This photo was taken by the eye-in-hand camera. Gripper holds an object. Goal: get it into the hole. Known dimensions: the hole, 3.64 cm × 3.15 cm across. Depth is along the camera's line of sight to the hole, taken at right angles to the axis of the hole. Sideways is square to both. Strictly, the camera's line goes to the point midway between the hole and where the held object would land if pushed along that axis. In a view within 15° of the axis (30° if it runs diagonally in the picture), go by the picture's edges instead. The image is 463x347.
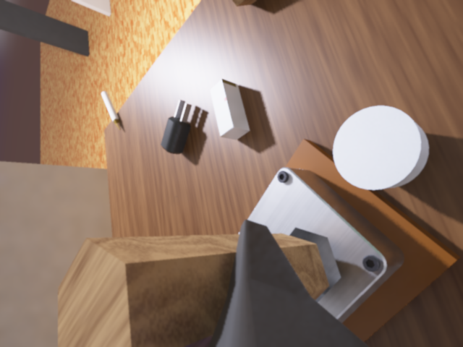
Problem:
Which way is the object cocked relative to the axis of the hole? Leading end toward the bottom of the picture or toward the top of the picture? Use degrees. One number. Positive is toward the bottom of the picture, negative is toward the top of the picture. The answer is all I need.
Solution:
1.0

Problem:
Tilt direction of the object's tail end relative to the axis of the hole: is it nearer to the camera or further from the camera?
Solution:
nearer

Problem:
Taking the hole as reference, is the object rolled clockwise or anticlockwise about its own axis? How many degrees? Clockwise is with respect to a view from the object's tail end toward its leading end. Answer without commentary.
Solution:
0.0°
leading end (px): x=292, y=271
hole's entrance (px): x=306, y=263
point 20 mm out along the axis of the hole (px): x=281, y=269
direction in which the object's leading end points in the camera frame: [0.63, 0.15, 0.77]
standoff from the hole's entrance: 11.4 mm
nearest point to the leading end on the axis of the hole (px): x=292, y=266
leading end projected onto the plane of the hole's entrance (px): x=305, y=267
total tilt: 9.7°
